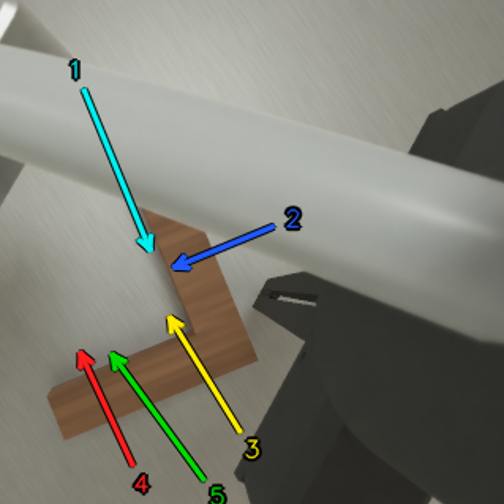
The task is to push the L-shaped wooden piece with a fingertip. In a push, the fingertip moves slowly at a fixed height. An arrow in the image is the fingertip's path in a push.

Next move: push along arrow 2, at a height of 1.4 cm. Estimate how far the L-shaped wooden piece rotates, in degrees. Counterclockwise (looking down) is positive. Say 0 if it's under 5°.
12
